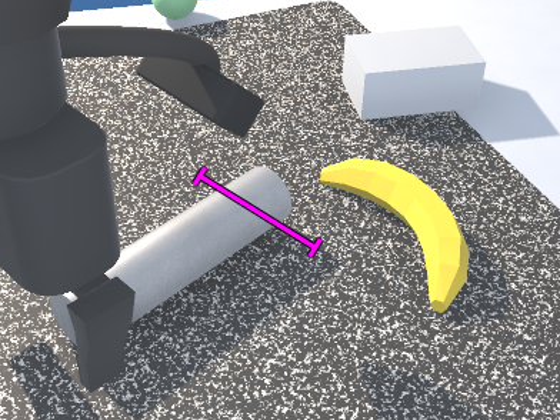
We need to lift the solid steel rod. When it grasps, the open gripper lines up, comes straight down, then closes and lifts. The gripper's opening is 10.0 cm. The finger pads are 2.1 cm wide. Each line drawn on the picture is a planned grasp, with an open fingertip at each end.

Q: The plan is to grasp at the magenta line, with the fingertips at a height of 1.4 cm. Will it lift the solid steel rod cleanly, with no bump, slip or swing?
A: No.
